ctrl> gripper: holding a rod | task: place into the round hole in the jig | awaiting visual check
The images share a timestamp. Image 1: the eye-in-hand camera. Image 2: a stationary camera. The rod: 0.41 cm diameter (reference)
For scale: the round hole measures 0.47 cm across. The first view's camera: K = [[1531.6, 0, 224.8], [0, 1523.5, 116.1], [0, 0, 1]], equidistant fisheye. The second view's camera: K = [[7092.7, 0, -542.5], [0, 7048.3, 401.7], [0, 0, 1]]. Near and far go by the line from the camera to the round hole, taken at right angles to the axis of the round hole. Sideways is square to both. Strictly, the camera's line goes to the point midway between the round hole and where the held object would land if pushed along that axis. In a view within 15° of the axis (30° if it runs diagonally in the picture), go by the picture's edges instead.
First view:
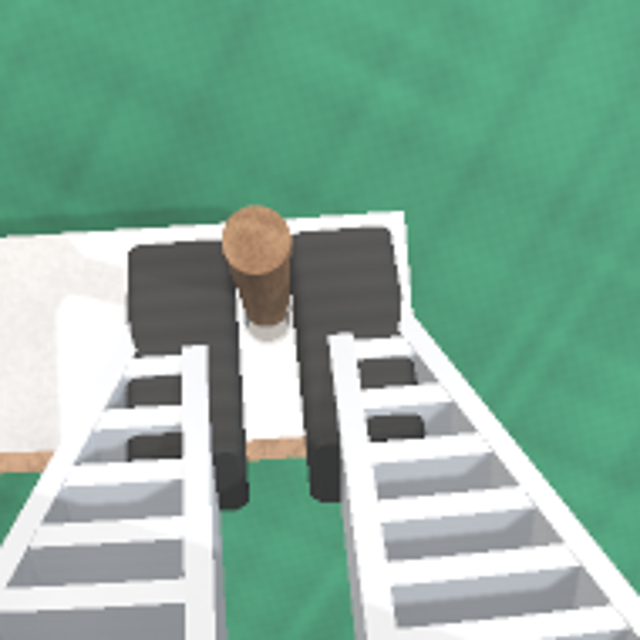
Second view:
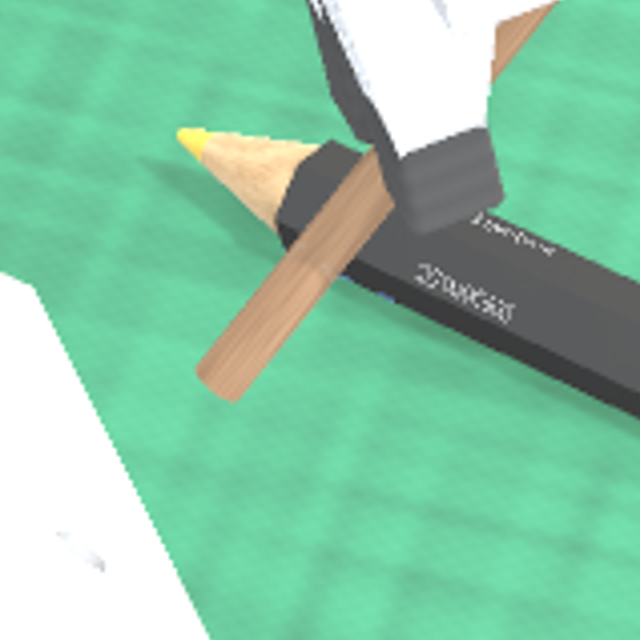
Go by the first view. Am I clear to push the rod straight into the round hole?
Yes. It's lined up and straight, so slide it straight in.
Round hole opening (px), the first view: [267, 318]
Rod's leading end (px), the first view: [266, 305]
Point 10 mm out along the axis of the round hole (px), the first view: [266, 311]
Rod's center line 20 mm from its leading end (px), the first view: [263, 284]
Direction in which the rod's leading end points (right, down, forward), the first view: [0.04, 0.20, 0.98]
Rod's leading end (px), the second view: [216, 383]
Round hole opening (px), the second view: [84, 547]
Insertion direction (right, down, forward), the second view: [-0.55, 0.73, 0.40]
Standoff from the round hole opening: 17.1 mm
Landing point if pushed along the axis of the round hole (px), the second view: [84, 547]
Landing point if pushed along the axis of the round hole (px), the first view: [267, 318]
